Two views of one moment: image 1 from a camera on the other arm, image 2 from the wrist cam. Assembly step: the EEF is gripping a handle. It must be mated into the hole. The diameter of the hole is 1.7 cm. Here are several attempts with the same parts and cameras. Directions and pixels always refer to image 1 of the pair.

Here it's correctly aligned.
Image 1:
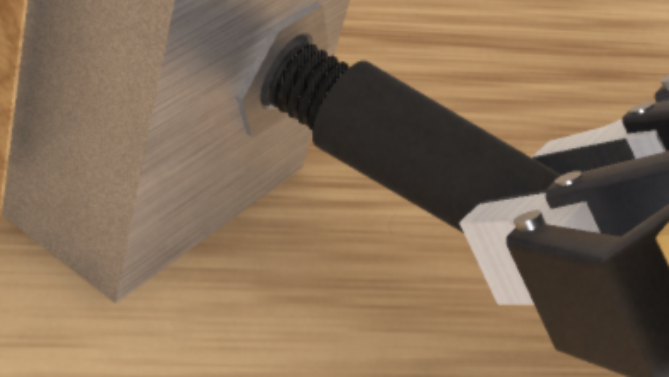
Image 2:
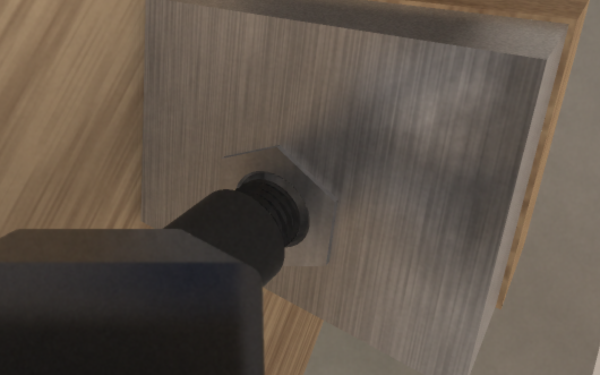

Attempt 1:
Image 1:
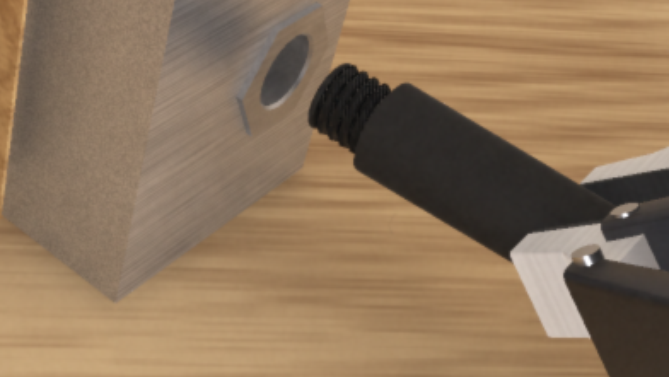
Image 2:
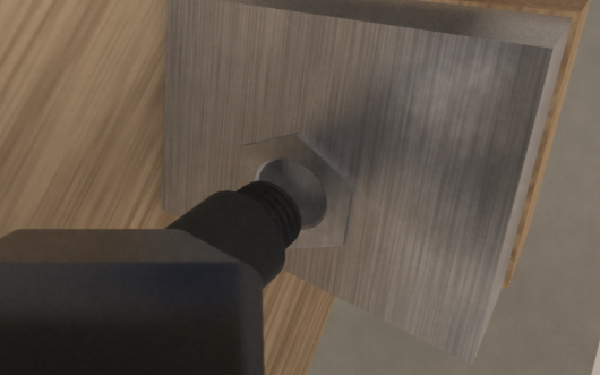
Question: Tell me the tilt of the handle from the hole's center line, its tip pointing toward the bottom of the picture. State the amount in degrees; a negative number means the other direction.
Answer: 0

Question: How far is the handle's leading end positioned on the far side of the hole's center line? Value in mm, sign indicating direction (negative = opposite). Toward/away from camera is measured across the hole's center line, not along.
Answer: 0
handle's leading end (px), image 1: (329, 94)

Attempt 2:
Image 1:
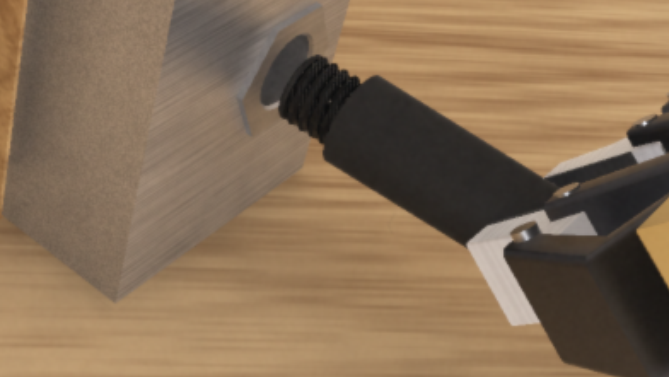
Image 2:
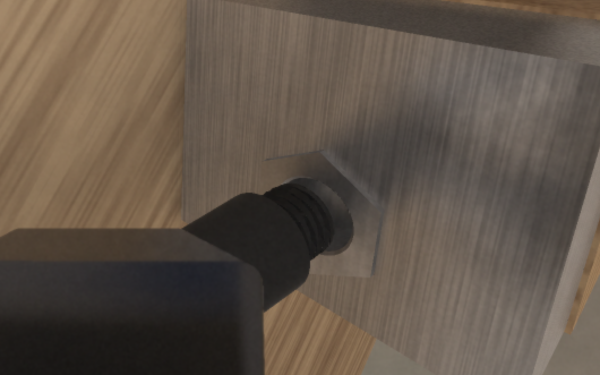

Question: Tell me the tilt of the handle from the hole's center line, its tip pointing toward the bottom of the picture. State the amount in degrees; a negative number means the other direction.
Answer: -1

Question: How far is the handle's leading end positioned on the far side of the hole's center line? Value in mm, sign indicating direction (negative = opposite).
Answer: -1
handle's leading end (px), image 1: (299, 85)

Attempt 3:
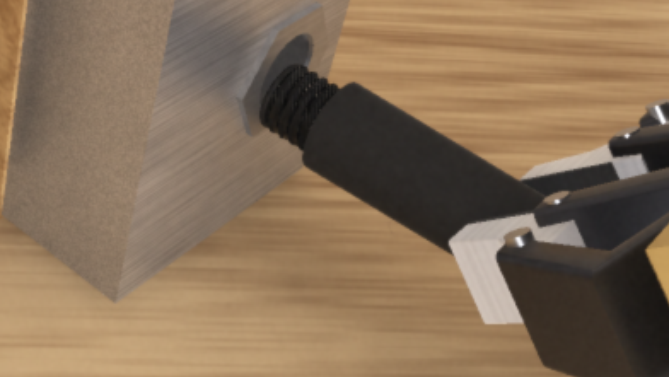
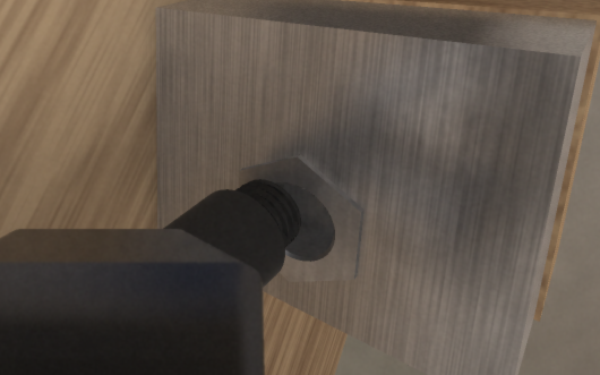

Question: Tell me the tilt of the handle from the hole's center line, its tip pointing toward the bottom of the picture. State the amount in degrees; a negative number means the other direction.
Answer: 0

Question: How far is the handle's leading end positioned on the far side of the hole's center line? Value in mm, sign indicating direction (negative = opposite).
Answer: 3
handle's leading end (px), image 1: (280, 94)
